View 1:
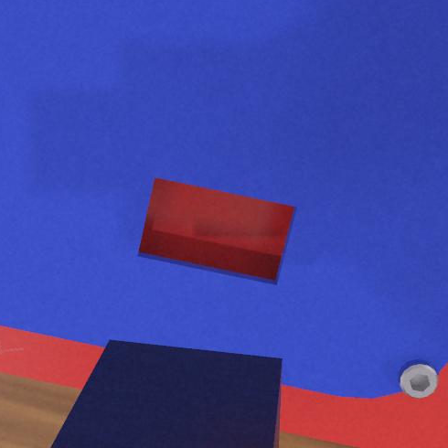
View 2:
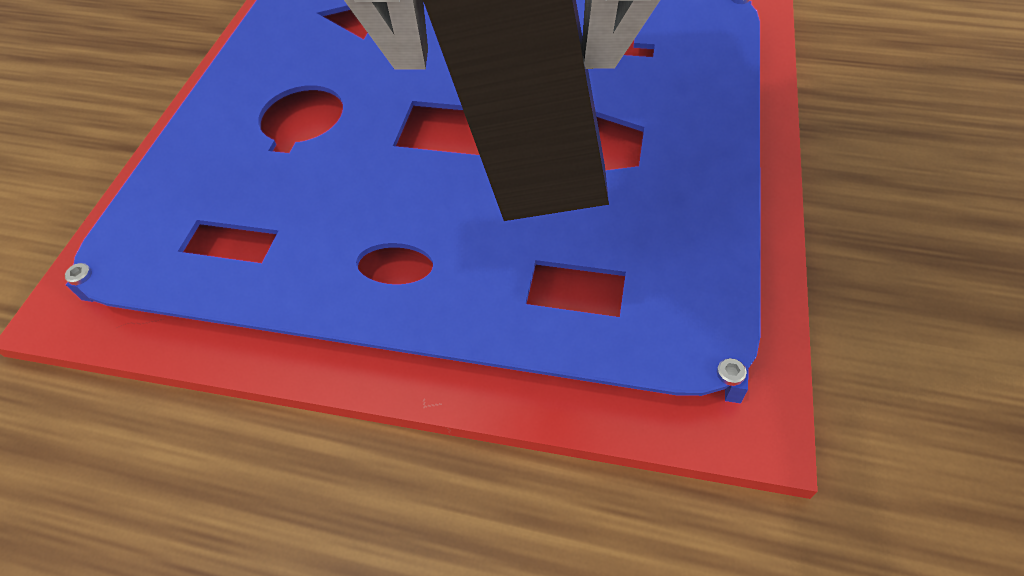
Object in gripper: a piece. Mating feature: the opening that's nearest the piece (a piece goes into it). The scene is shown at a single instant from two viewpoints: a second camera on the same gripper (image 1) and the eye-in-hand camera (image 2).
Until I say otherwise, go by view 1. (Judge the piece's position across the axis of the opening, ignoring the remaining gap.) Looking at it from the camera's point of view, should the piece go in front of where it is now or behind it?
front
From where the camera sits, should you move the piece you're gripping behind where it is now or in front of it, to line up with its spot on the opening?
In front
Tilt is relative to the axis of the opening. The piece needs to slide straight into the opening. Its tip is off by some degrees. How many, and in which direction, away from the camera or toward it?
4.2 degrees, away from the camera.
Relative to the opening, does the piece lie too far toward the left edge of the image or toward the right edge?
It lies too far toward the left edge.
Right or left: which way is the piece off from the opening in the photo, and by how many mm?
Left, 4.7 mm
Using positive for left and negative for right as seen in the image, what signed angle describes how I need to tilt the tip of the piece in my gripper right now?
9.8°
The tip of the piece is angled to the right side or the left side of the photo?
It is angled to the right side.
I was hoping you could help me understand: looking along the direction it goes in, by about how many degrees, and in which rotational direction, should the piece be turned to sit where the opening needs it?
11.4° clockwise
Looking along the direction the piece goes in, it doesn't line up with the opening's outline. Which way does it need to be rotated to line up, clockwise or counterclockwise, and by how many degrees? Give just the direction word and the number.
clockwise 11.4
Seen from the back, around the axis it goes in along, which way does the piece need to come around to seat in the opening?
Clockwise
